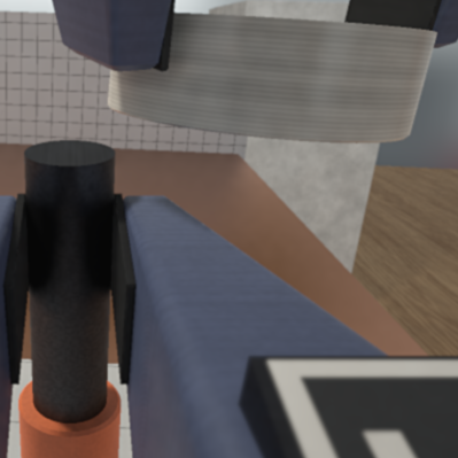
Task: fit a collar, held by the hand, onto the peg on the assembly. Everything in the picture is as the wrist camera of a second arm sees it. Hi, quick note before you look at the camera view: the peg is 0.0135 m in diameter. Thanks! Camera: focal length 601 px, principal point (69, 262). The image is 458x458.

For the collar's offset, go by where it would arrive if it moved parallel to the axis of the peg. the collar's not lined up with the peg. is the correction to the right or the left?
to the left
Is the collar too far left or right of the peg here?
right
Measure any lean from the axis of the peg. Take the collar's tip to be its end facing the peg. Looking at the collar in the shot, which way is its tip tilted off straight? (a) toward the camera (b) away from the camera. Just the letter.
a
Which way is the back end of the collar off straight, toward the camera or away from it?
Away from the camera, by 6°.
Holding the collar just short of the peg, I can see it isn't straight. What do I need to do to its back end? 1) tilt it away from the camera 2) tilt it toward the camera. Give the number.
2
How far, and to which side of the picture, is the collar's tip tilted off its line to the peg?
3° to the left
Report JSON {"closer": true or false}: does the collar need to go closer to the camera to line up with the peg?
{"closer": true}
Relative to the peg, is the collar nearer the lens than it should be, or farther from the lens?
Farther
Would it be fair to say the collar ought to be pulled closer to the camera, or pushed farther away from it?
pulled
